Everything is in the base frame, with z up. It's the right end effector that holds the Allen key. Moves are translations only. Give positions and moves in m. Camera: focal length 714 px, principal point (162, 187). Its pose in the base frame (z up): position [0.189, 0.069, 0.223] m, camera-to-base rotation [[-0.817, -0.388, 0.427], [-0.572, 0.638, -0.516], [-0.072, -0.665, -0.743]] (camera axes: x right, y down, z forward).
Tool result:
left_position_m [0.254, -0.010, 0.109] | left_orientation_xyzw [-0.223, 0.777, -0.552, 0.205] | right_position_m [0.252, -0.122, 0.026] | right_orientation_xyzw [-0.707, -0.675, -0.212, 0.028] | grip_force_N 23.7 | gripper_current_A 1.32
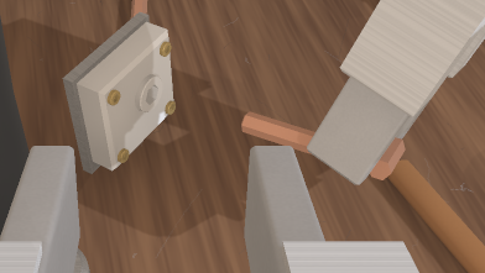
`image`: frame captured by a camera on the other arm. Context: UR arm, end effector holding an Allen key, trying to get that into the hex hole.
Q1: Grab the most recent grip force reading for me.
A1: 23.7 N
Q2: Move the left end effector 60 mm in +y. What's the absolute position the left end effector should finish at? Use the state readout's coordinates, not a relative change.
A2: [0.254, 0.050, 0.109]
